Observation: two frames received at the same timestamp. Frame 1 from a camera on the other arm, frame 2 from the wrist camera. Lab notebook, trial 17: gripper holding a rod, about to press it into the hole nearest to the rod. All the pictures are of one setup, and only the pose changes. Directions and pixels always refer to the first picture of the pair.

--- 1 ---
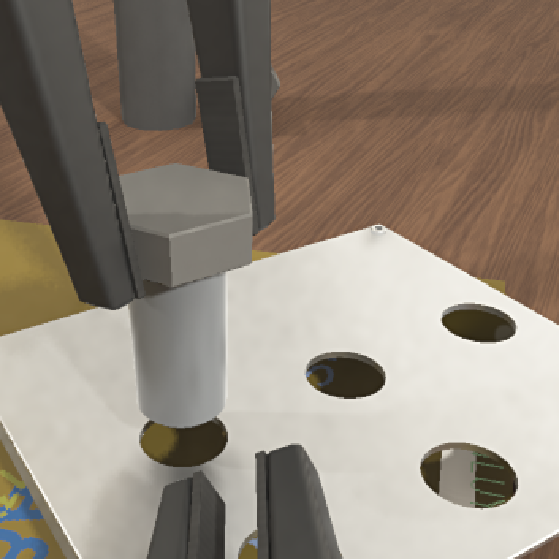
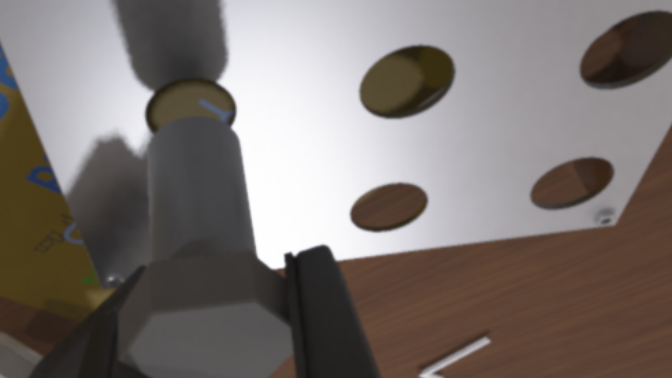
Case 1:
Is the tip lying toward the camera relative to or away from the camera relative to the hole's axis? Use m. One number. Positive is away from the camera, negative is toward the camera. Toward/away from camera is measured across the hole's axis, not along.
0.000
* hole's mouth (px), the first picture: (183, 436)
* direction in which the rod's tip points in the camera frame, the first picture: [0.01, 0.78, 0.63]

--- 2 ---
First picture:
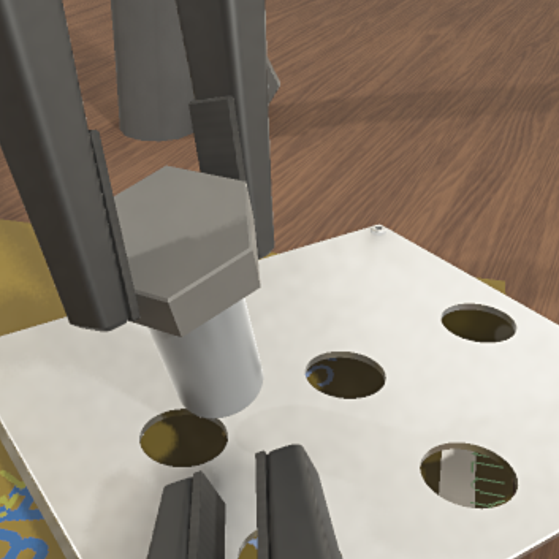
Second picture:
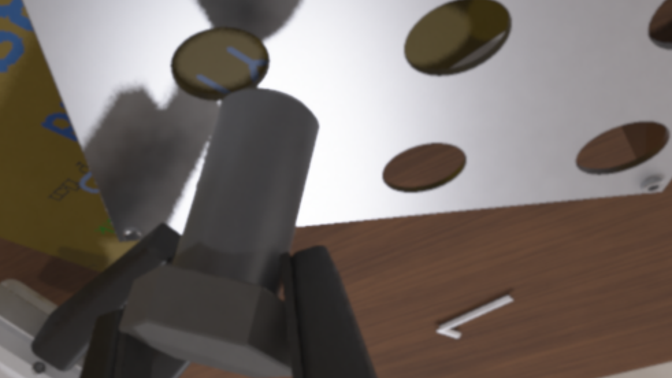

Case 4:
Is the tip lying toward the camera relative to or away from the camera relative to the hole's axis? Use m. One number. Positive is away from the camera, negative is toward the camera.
0.004
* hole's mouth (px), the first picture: (183, 436)
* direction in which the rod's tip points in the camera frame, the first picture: [0.20, 0.52, 0.83]

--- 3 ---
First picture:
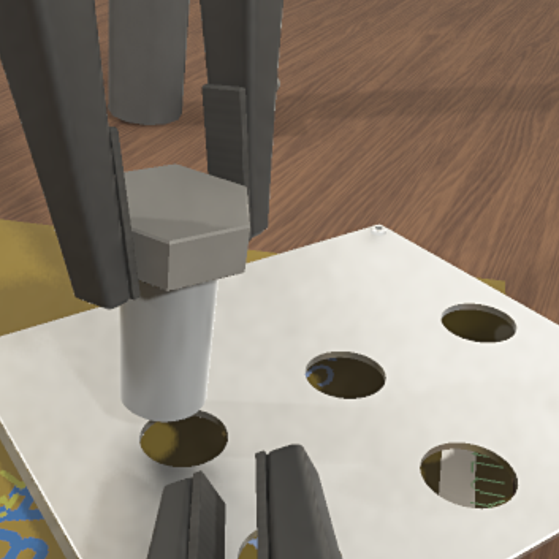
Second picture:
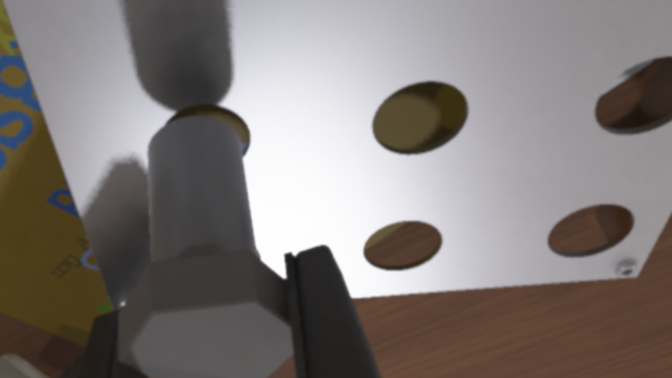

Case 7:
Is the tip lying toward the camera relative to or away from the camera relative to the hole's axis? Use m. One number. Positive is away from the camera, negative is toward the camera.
0.005
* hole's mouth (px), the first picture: (183, 436)
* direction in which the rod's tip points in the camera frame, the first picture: [-0.08, 0.75, 0.65]

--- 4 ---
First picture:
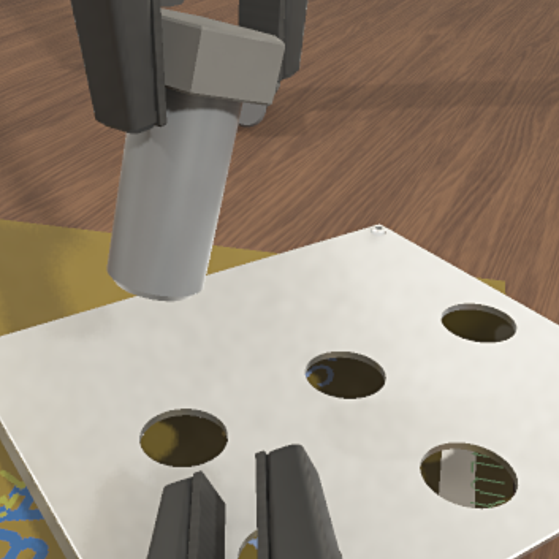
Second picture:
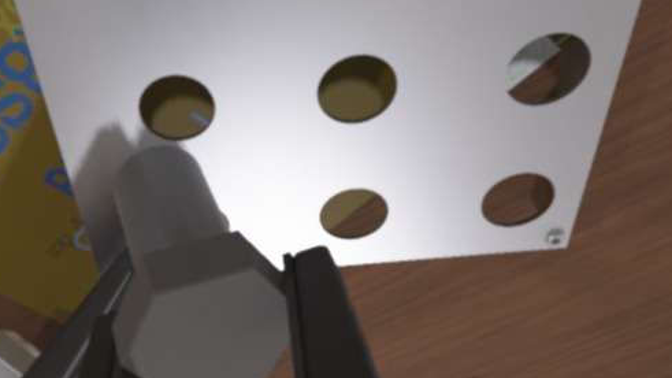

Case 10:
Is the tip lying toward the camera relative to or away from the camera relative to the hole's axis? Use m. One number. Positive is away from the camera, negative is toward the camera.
0.005
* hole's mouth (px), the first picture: (183, 436)
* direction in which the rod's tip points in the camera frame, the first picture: [-0.20, 0.85, 0.48]

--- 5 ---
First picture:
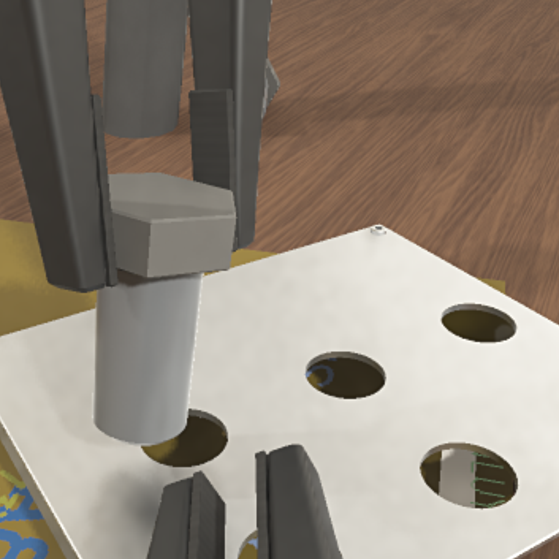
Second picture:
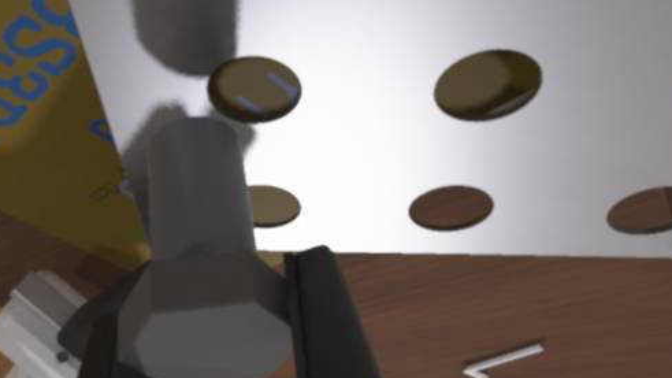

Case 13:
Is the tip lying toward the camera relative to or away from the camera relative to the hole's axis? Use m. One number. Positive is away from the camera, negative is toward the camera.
-0.010
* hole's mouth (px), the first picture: (183, 436)
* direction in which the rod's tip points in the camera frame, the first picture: [-0.11, 0.86, 0.50]

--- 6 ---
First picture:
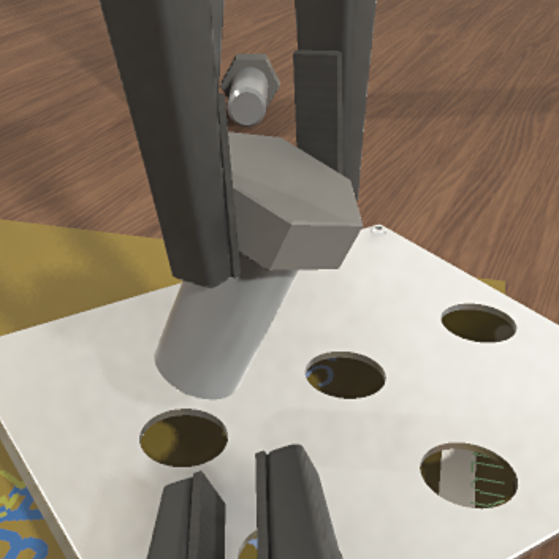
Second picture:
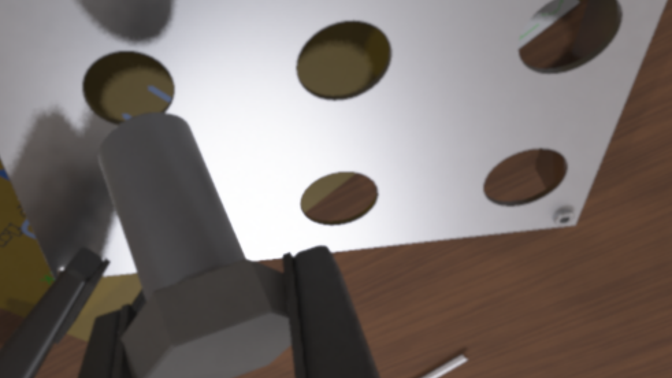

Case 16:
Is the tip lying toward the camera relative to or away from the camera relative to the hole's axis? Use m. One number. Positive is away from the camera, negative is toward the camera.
0.002
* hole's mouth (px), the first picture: (183, 436)
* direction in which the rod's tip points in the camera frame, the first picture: [-0.34, 0.68, 0.65]
